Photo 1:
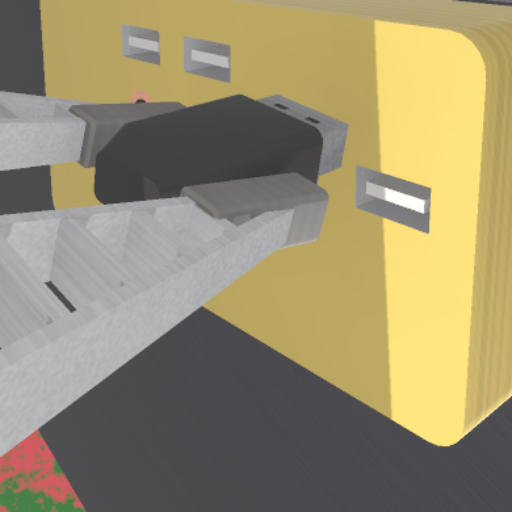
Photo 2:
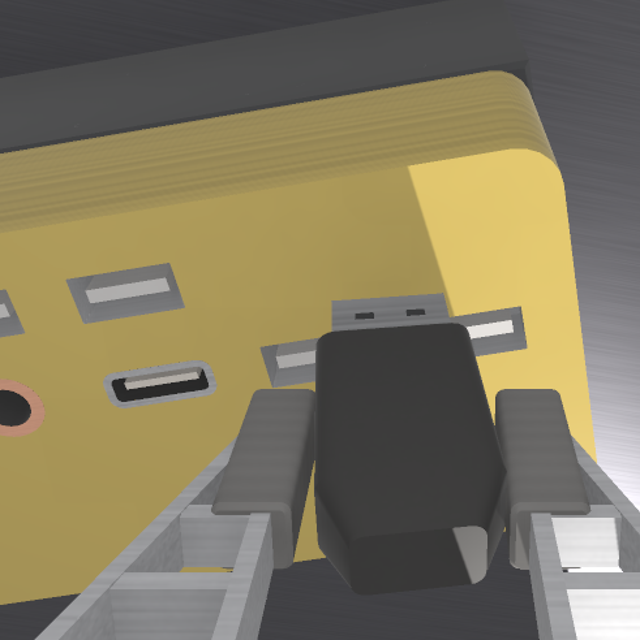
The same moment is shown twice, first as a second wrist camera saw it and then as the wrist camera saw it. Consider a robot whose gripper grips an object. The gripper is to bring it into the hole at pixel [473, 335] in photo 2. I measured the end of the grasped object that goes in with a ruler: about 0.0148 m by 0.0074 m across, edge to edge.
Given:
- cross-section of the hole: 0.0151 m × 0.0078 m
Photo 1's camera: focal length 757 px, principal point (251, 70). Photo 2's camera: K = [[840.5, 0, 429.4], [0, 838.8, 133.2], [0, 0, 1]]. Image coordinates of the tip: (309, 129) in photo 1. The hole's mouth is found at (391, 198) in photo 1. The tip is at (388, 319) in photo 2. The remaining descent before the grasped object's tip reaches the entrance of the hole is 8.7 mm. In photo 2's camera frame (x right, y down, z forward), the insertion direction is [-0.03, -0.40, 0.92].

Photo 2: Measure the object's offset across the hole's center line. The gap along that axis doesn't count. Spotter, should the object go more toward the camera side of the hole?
No
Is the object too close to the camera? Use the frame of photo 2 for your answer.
Yes.
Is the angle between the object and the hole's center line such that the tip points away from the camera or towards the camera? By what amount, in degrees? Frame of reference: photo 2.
away, 1°
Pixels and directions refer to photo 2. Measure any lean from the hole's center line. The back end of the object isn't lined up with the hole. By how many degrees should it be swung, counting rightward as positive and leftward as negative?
-5°
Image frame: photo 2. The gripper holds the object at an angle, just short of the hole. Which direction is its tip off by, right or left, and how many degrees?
Left, 5 degrees
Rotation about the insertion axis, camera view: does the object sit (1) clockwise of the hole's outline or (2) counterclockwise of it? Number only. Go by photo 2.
1
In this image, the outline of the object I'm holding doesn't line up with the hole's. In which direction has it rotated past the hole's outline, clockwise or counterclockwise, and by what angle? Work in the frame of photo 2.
Clockwise, 10°.
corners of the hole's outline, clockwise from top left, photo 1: (356, 164), (431, 188), (428, 234), (355, 207)
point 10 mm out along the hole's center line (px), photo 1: (351, 214)
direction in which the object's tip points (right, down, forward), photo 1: [0.67, -0.15, 0.73]
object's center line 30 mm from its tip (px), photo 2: (410, 492)
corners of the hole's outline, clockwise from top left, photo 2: (418, 322), (521, 306), (527, 348), (427, 364)
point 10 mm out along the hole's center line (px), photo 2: (479, 380)
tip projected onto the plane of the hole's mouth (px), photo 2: (389, 283)
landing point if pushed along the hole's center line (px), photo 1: (344, 119)
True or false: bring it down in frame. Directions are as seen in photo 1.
True
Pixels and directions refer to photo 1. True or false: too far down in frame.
False
